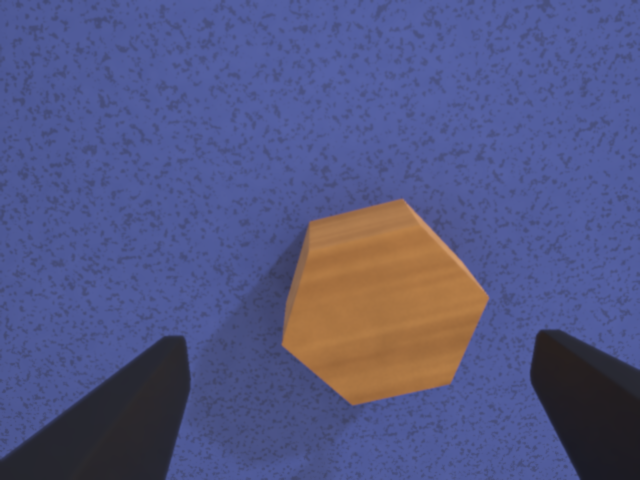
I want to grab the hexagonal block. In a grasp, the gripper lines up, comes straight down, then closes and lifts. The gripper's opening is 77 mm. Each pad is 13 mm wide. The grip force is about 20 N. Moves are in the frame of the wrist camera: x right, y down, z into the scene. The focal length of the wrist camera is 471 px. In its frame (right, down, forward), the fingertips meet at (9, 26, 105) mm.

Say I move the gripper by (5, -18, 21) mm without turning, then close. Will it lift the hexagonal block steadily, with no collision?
Yes.

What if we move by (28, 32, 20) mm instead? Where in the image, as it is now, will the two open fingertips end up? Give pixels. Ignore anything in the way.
(317, 462) and (605, 457)

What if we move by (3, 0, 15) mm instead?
(215, 345) and (517, 340)

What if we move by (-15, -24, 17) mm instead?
(149, 249) and (445, 245)
